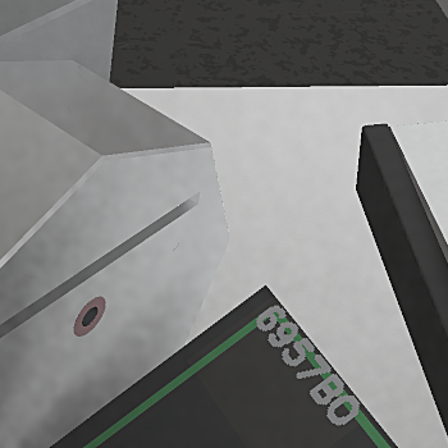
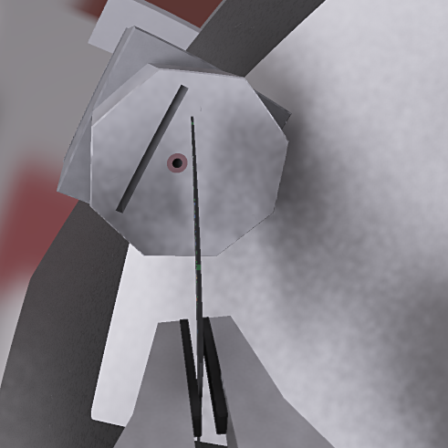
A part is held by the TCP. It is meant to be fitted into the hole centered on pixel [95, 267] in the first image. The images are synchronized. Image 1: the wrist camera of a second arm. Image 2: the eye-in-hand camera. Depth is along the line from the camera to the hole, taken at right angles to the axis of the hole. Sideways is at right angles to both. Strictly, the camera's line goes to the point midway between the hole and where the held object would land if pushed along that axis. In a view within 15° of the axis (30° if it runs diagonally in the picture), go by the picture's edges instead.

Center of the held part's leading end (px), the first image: [140, 379]
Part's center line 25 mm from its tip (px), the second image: [196, 228]
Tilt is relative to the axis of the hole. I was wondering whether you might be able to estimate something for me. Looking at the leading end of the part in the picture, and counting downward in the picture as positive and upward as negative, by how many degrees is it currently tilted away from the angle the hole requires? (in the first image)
-16°
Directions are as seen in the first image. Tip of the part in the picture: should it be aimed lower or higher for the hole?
lower
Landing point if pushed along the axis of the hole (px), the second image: [187, 169]
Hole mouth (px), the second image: [150, 150]
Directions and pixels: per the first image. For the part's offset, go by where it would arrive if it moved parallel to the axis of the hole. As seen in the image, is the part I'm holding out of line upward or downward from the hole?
downward
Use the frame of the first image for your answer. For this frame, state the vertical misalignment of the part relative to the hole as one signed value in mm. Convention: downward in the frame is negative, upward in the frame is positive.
-10.6 mm
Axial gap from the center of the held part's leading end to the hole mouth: 1.32 cm
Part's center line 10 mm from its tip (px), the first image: [168, 423]
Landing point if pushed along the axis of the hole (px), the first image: [85, 336]
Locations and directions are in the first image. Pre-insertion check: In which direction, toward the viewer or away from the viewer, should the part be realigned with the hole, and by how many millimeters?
Toward the viewer, 12.7 mm
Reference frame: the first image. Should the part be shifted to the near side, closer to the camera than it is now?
Yes
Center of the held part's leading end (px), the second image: [194, 180]
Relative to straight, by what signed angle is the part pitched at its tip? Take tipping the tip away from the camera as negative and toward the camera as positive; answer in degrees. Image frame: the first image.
-13°
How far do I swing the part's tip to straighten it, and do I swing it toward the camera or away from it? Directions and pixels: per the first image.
13°, toward the camera
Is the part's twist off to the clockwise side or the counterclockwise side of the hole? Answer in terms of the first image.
counterclockwise
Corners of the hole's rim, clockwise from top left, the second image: [181, 84], [188, 88], [122, 213], [115, 210]
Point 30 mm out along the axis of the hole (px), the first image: [234, 368]
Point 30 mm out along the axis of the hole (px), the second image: [161, 175]
